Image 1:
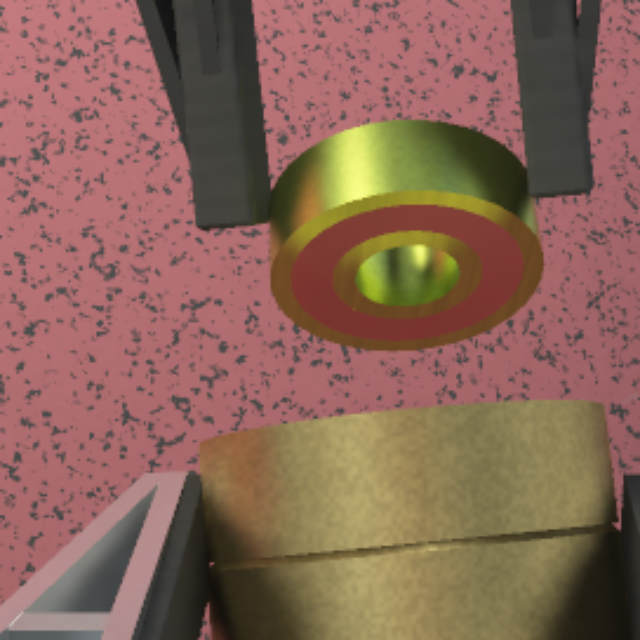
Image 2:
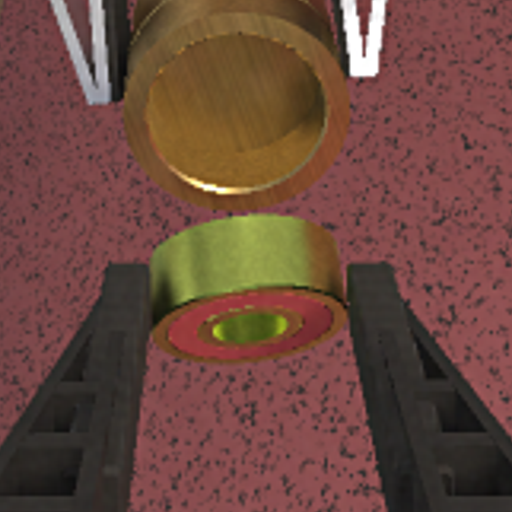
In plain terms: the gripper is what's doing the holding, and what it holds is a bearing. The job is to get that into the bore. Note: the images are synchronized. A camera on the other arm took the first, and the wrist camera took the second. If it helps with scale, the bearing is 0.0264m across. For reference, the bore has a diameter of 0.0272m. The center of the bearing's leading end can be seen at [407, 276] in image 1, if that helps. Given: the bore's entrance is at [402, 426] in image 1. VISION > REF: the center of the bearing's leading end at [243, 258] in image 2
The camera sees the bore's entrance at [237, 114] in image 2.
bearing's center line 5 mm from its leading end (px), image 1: [403, 235]
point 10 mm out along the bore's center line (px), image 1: [391, 312]
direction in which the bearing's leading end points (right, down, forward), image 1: [0.08, 0.78, -0.62]
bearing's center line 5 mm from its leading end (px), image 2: [247, 297]
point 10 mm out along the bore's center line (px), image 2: [240, 159]
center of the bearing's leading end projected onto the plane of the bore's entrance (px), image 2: [237, 181]
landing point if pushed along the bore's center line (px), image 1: [422, 434]
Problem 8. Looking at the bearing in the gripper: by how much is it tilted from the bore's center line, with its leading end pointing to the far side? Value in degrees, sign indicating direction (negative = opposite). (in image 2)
-25
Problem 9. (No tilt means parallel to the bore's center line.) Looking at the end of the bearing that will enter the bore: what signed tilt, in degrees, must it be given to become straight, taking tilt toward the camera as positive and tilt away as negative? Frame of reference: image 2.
-25°
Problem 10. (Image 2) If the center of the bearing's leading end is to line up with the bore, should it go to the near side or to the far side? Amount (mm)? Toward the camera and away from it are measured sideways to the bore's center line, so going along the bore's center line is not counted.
11.9 mm to the near side
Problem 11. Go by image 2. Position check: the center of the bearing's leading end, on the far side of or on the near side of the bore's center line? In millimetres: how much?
11.9 mm to the far side
